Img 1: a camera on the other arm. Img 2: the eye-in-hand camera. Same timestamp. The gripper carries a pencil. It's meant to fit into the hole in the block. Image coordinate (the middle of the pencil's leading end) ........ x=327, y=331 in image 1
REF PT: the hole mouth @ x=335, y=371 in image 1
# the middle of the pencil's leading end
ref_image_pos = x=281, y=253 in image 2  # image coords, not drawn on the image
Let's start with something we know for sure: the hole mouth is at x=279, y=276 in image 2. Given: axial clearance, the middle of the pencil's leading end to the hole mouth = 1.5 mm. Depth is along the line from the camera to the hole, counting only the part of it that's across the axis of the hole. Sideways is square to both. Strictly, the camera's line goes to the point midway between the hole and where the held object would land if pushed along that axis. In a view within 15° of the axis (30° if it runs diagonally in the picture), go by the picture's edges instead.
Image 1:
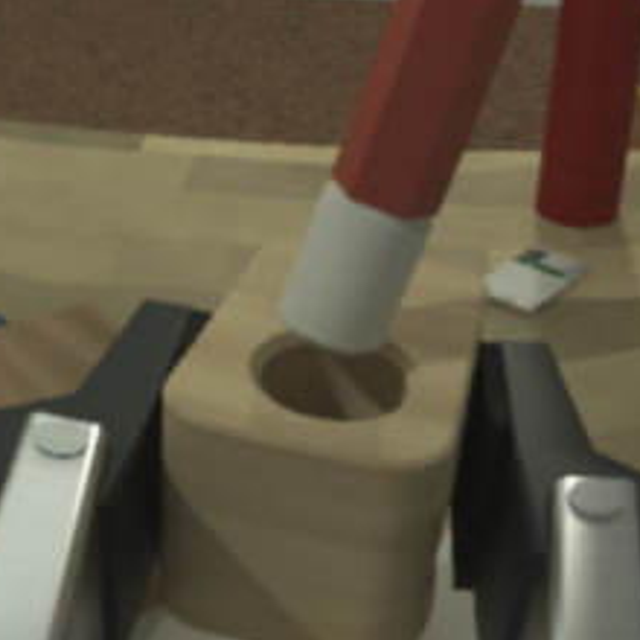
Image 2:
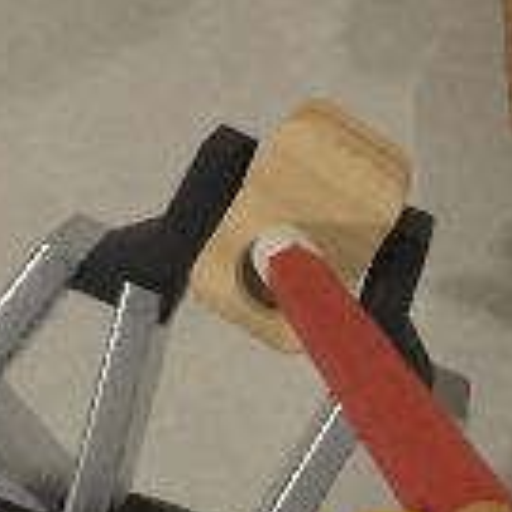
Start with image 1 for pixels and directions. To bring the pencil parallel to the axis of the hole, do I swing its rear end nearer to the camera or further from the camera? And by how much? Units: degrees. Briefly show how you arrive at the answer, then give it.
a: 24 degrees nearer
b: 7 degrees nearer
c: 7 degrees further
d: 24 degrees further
If it were straight, the pencil would be seen about 58° from end-on
It's seen about 65° from end-on
Its rear end leans 65 - 58 = 7° further from the camera, so its leading end points nearer to the camera
Answer: b
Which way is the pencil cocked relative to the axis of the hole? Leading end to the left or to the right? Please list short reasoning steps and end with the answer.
Leading end at x=327, y=331
20 mm back along its center line: x=406, y=136
If it were straight, that would be at x=348, y=132
The difference has a component of 58.9 px to the right
At about 11.84 px/mm, that's 58.9 / 11.84 = 5.0 mm
Its rear end leans asin(5.0 / 20) = 14° that way, so its leading end points to the left
Answer: left
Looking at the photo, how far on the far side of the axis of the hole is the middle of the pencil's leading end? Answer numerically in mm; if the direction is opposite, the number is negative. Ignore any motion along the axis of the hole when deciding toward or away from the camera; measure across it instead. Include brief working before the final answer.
Image 1: leading end at x=327, y=331, hole at x=335, y=371
Image 2: leading end at x=281, y=253, hole at x=279, y=276
Let g be the gap along the axis, d the offset away from image 1's camera, and s the offset to the right in image 1
s ≈ -1.1 mm
In image 1 it looks 3.6 mm out along the axis: 0.82 g + 0.57 d = 3.6
In image 2 it looks -3.5 mm out along the axis: 0.27 g - 0.96 d - 0.08 s = -3.5
Solving: g = 1.5 mm, d = 4.2 mm
Answer: 4.2
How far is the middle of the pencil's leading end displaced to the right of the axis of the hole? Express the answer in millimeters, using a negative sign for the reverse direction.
-1.1
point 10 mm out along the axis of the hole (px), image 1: x=346, y=275
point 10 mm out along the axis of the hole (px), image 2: x=272, y=290
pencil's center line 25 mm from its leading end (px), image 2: x=306, y=289
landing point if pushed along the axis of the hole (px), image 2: x=282, y=251
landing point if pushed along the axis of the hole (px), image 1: x=326, y=344
